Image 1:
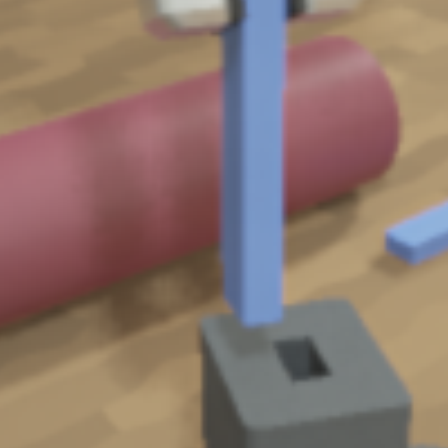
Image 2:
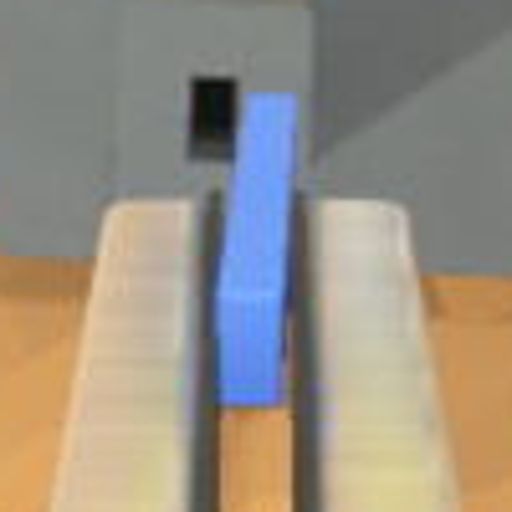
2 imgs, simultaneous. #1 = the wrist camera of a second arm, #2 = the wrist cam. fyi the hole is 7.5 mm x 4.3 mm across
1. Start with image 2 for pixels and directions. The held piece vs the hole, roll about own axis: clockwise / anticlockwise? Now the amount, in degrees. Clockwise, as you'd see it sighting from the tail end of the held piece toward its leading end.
anticlockwise, 3°

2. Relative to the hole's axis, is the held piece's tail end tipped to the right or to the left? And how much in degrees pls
left, 3°

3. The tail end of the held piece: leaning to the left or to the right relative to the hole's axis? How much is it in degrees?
left, 3°

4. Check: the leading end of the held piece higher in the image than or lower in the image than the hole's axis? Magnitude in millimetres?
lower, 0.4 mm

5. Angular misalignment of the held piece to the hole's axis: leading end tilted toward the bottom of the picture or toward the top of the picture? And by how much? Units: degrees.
up, 8°

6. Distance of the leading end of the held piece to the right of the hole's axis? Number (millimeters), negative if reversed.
5.2

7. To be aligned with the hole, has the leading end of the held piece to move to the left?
yes

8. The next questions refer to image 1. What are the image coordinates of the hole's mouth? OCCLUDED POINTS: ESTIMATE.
(300, 357)

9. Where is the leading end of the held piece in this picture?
(251, 311)

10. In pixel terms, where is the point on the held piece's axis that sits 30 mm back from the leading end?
(251, 21)

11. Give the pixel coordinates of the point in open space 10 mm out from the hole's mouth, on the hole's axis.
(302, 276)

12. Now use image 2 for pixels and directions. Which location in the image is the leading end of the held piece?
(272, 134)

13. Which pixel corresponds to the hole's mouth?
(213, 119)

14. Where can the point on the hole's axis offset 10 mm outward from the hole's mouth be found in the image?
(211, 136)

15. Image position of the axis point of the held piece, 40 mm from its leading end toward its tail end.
(253, 318)

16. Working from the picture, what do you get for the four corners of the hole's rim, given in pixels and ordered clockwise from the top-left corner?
(191, 75), (238, 77), (235, 163), (187, 161)

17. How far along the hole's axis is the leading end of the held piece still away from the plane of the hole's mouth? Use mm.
6.6 mm

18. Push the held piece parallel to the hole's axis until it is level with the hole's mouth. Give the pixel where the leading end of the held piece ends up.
(271, 123)

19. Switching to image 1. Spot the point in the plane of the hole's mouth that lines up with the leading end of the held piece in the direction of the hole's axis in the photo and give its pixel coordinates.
(252, 364)
